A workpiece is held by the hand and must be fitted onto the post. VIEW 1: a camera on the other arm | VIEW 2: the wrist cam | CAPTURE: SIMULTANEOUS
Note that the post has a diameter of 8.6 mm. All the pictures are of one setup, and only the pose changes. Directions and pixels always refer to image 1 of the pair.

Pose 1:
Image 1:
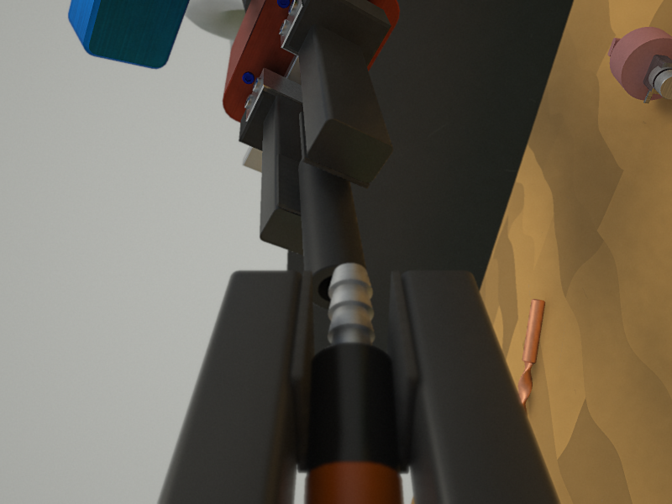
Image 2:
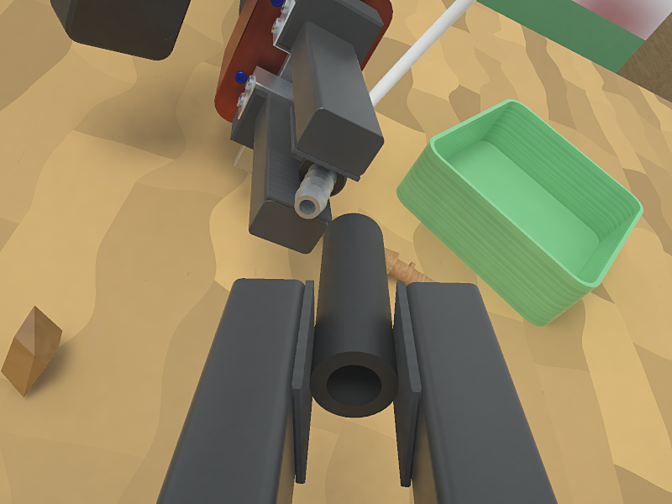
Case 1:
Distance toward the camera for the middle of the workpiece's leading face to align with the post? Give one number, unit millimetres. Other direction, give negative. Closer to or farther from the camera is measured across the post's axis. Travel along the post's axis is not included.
13.3
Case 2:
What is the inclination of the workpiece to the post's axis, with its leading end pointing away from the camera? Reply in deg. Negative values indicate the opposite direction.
-6
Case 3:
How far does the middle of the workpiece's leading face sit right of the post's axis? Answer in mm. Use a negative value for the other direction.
-2.7
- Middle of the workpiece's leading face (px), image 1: (337, 288)
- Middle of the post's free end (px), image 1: (350, 274)
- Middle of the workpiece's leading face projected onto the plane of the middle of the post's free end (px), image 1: (337, 313)

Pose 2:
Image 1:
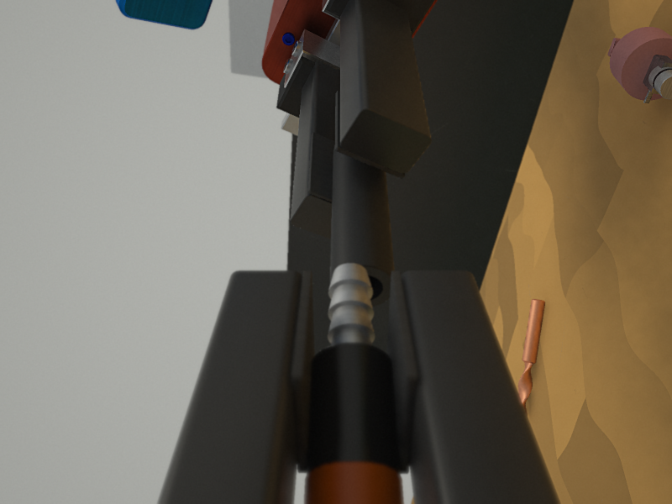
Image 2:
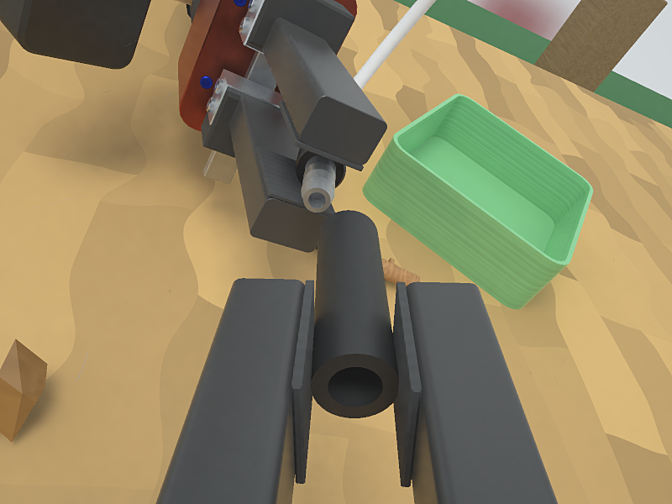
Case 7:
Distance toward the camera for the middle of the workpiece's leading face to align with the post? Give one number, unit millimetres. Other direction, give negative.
10.4
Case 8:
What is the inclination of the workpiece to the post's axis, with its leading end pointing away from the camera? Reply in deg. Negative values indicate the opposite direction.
-2
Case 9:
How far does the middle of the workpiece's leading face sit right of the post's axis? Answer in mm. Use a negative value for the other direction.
2.5
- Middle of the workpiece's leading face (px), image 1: (362, 288)
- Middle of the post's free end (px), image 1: (350, 274)
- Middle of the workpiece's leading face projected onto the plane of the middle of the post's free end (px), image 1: (363, 305)
